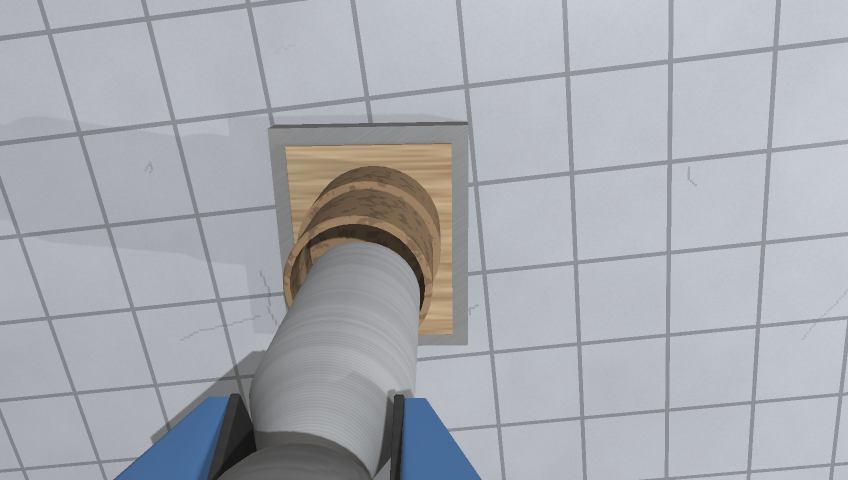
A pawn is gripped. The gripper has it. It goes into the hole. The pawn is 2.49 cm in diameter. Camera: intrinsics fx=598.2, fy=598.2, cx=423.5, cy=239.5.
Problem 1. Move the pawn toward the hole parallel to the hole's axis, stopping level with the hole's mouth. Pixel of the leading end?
x=365, y=285

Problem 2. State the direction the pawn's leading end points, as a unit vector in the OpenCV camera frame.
[0.01, -0.32, 0.95]

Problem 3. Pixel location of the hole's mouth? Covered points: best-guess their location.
x=357, y=288

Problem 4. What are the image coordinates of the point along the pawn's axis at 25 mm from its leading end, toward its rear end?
x=346, y=353

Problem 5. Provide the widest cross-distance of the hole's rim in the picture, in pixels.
135 px

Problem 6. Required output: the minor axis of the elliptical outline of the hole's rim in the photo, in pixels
123 px

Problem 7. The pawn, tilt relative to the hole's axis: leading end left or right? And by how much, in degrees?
0°

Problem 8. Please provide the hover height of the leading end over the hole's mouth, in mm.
5.3 mm

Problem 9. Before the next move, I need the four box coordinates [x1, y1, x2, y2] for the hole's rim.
[290, 224, 424, 347]

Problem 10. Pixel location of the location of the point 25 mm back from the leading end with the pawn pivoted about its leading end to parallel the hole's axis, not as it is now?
x=346, y=353

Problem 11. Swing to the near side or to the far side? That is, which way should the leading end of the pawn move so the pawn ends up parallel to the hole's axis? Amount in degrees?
0°

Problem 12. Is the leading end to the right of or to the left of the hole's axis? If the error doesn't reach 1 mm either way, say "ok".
right

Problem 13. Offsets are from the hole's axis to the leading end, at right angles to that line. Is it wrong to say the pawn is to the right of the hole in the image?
No

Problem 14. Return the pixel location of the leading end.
x=362, y=295

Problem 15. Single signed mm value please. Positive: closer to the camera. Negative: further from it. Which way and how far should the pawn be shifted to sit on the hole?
-1.1

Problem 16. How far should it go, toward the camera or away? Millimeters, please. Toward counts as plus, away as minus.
-1.1 mm
